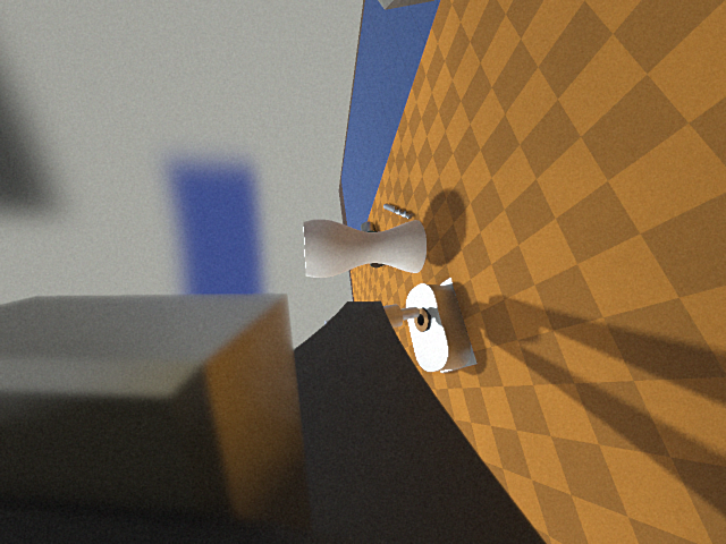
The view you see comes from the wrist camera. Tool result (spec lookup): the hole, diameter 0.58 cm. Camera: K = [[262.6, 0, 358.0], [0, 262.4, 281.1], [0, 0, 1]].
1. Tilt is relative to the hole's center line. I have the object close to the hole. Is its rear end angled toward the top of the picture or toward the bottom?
Bottom
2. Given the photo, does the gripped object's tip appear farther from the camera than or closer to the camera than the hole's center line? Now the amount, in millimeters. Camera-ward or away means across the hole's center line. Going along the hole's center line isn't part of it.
1 mm closer
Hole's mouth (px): (420, 319)
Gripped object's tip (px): (417, 311)
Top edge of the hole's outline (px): (420, 314)
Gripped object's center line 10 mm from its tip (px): (399, 315)
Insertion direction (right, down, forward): [0.92, 0.05, 0.38]
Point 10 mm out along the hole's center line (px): (403, 320)
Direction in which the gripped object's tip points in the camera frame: [0.93, -0.12, 0.34]
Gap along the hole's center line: 3 mm
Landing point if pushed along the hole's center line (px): (421, 311)
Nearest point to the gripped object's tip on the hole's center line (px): (416, 320)
